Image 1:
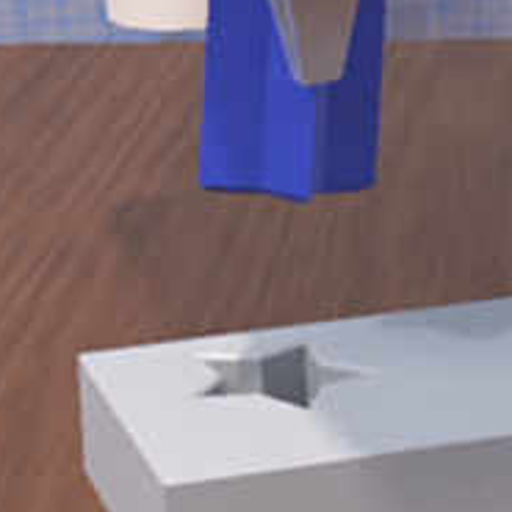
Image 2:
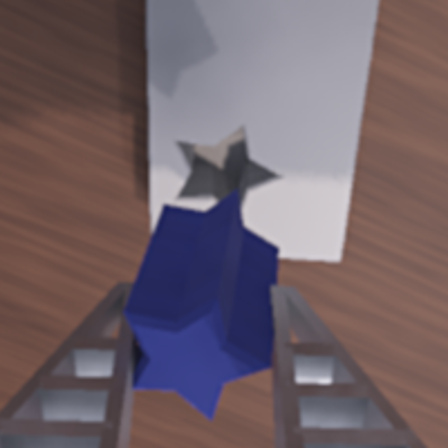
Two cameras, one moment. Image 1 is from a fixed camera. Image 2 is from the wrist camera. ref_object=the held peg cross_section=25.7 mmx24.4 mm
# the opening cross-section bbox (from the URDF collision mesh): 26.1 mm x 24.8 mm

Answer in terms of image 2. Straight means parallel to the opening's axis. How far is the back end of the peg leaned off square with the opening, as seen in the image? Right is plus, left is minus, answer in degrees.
-3°

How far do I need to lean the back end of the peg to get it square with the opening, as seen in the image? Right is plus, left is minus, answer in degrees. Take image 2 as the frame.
3°

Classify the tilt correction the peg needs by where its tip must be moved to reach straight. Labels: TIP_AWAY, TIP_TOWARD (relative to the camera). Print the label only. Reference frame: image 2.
TIP_TOWARD

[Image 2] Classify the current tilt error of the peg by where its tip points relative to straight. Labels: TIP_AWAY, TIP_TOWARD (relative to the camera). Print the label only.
TIP_AWAY

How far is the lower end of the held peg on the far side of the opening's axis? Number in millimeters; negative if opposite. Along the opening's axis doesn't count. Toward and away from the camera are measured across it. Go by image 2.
-1.4

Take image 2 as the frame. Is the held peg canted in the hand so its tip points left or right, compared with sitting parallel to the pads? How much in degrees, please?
6° right
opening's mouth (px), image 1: (276, 372)
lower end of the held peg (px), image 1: (277, 187)
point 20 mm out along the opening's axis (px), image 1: (270, 237)
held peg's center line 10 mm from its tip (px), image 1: (281, 117)
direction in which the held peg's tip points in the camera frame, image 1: [-0.05, 1.00, 0.09]
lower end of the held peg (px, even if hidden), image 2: (215, 238)
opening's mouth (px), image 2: (222, 173)
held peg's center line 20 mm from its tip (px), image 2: (203, 294)
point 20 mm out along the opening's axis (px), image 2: (217, 223)
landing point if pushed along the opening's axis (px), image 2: (222, 168)
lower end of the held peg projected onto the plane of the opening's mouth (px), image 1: (285, 371)
